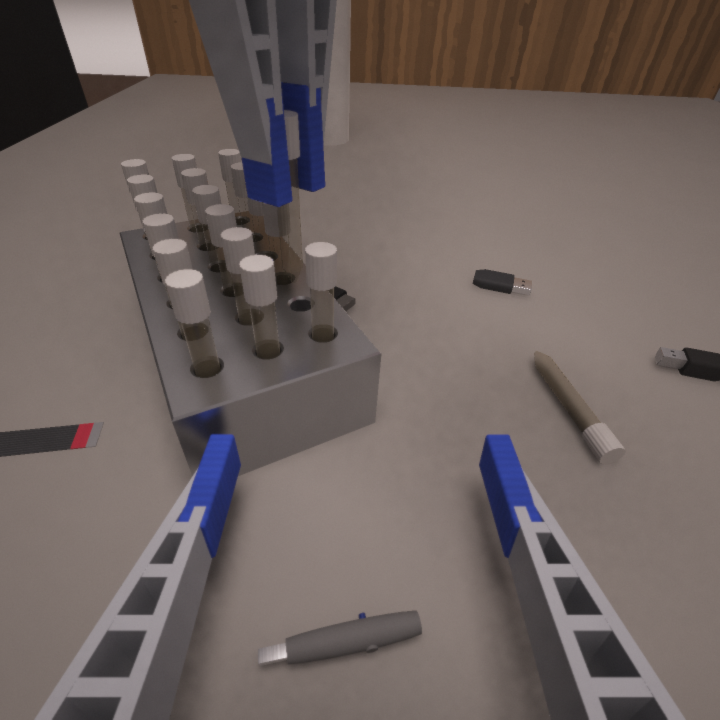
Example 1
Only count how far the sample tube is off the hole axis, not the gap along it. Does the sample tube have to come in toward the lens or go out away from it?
in
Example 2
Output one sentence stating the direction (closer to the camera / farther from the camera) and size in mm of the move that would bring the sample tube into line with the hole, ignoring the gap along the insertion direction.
Move it 8.9 mm closer to the camera.
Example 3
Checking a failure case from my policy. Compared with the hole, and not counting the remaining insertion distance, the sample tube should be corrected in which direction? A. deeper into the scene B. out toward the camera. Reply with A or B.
B
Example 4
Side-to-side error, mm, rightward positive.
-2.6 mm
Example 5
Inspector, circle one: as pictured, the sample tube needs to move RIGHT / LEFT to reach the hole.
Right
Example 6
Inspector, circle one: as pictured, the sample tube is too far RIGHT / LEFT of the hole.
Left
